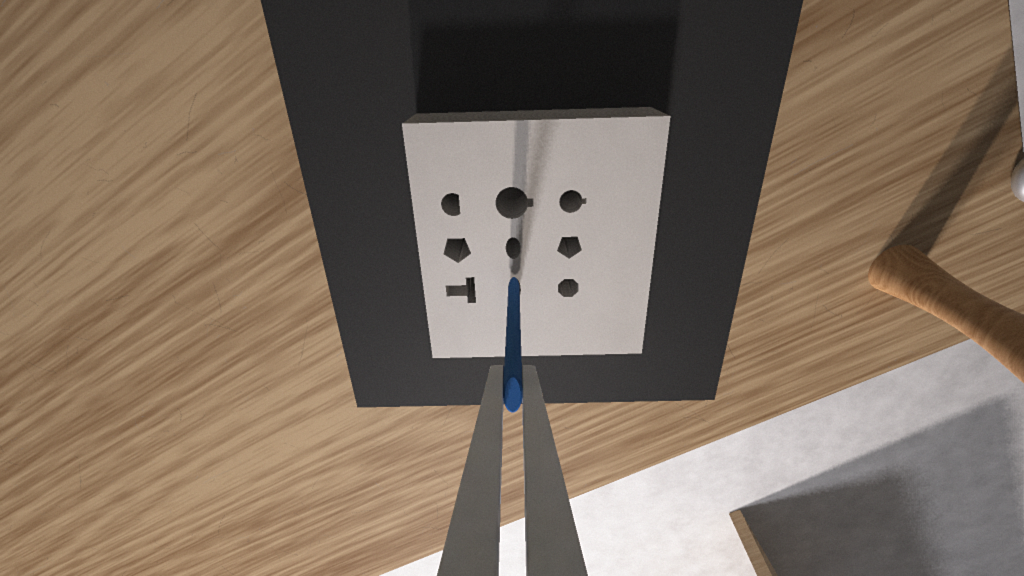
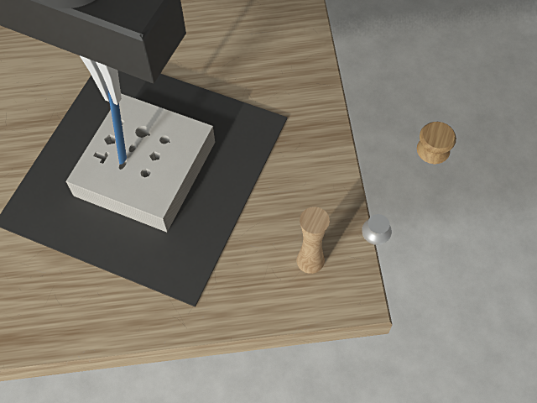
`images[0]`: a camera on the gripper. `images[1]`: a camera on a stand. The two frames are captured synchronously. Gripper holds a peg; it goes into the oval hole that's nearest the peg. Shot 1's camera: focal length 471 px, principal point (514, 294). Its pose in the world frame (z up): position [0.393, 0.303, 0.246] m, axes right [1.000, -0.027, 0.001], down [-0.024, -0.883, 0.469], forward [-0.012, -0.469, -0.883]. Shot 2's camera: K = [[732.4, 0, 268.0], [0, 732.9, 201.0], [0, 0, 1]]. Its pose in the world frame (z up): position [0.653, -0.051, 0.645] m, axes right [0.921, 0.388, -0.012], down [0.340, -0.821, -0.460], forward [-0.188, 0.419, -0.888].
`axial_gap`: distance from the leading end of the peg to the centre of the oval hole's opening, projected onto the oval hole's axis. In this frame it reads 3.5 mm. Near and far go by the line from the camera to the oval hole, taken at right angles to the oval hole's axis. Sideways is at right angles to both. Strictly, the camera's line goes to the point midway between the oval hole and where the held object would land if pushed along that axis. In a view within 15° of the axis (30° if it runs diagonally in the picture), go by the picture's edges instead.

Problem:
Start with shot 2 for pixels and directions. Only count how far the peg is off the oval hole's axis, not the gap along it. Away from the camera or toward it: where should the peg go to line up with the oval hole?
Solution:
Toward it
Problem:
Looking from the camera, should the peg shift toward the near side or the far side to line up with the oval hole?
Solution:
Near side
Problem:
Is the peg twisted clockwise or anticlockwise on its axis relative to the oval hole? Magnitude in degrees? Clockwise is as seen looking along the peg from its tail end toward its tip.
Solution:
clockwise, 2°
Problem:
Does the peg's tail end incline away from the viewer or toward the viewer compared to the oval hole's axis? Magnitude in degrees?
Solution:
away, 7°
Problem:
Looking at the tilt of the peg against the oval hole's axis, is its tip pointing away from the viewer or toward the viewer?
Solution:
toward
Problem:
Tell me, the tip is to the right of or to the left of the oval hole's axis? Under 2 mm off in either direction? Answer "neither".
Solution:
neither
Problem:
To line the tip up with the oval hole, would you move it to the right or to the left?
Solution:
left
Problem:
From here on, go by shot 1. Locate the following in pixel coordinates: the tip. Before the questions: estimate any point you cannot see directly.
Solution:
(513, 288)
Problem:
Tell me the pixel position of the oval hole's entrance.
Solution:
(514, 289)
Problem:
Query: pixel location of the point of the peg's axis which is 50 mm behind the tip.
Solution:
(513, 332)
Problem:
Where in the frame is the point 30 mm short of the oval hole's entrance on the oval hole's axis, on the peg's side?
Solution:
(514, 325)
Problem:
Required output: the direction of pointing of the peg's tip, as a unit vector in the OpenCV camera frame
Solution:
[0.00, -0.30, 0.95]
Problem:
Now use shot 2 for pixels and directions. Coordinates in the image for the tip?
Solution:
(123, 160)
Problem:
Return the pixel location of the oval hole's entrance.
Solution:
(122, 164)
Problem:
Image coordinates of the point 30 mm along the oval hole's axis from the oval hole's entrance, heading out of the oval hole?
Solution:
(116, 147)
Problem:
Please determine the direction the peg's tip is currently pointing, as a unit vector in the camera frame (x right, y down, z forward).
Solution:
[-0.06, 0.60, 0.80]
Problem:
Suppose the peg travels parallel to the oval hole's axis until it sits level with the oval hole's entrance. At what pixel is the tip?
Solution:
(123, 162)
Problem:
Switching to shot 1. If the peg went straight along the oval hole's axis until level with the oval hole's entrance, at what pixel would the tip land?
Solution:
(513, 284)
